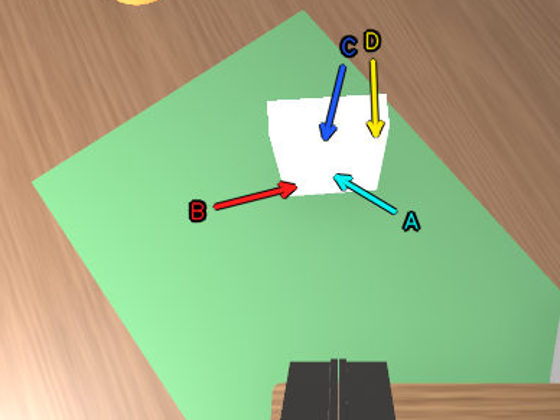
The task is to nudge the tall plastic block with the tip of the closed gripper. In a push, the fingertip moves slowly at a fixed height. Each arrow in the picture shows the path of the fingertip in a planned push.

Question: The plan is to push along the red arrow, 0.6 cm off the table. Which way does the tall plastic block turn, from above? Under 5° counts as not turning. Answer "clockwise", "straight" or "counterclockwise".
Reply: straight

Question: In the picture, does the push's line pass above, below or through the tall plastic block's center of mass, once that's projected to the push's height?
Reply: Through it

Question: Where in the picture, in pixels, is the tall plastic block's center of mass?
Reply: (329, 151)

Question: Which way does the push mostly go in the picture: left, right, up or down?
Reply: right

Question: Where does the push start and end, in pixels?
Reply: From (216, 206) to (293, 187)
